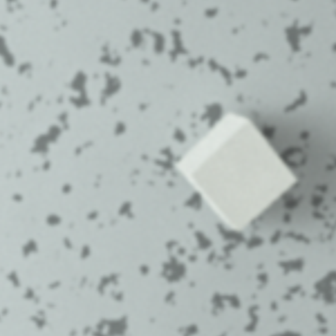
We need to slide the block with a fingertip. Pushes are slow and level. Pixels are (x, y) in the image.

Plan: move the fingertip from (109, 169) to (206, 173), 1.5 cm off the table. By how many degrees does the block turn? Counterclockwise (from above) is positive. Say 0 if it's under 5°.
0
